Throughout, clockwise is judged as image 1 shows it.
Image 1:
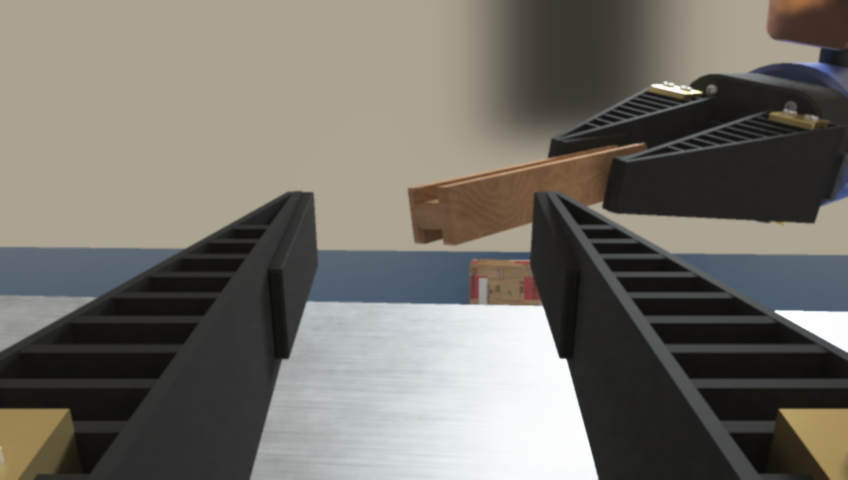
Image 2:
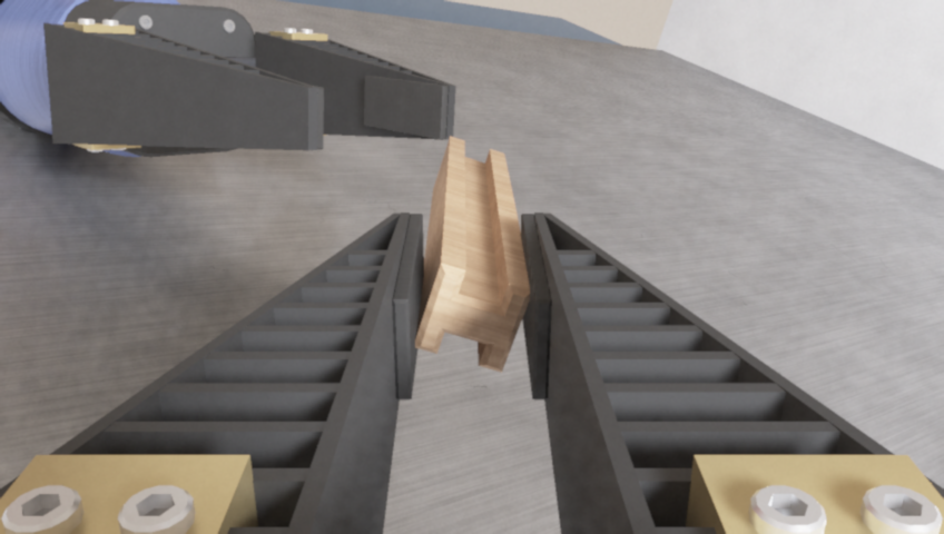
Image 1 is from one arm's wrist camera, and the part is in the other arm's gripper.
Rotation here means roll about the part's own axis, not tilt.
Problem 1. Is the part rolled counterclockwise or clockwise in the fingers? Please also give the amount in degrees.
Counterclockwise, 18 deg
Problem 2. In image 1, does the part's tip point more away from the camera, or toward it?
Toward
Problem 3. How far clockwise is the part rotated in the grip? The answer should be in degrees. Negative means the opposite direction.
-18
